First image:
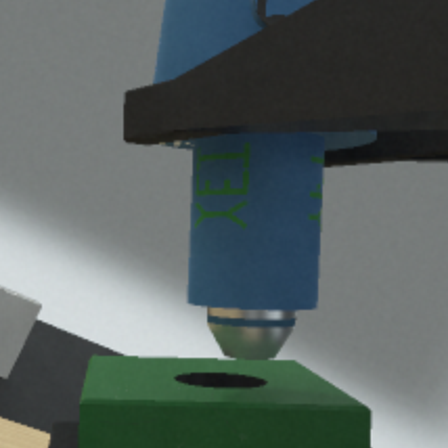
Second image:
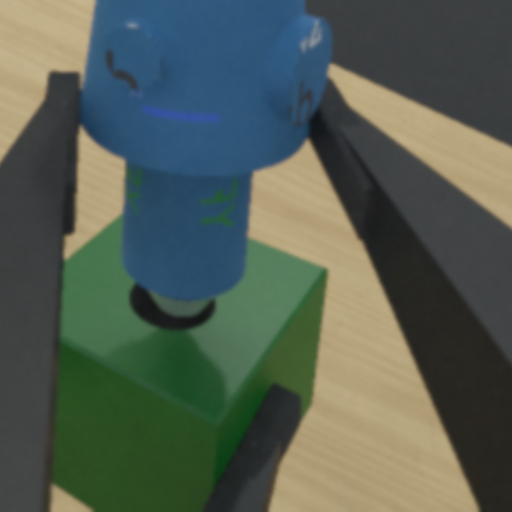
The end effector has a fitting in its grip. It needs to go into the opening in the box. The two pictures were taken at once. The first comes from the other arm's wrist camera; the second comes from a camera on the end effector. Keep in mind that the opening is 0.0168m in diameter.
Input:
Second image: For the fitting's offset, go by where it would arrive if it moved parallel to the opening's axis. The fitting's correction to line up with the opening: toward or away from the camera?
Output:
Away
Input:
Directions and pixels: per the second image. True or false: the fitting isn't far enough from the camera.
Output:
True
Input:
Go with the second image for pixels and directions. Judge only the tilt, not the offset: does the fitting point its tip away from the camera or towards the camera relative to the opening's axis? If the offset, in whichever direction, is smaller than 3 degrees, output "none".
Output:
none
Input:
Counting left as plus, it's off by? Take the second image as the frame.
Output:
-1.5 mm
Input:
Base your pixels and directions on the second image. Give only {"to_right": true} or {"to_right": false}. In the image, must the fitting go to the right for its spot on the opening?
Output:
{"to_right": false}
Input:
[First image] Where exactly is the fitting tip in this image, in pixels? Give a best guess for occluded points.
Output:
(249, 356)
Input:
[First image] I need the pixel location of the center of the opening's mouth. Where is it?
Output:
(220, 380)
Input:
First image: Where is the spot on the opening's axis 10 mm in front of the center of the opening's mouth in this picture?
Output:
(222, 324)
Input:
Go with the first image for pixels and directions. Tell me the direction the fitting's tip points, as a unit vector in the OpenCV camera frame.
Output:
[-0.03, 1.00, 0.08]
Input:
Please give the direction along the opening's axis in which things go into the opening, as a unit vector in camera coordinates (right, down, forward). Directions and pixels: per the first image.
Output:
[-0.03, 1.00, 0.08]
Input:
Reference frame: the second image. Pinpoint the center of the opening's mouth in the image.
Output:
(172, 300)
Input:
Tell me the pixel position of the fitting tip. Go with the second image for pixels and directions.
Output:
(180, 299)
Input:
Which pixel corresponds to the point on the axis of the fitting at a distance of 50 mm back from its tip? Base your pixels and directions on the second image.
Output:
(195, 45)
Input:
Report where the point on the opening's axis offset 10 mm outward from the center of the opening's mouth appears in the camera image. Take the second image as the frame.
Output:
(174, 255)
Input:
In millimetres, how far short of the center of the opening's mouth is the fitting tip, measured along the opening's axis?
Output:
5.1 mm
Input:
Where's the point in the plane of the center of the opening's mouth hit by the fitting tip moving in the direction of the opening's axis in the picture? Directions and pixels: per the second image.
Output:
(178, 323)
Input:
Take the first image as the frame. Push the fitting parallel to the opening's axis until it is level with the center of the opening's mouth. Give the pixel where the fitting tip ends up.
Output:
(248, 385)
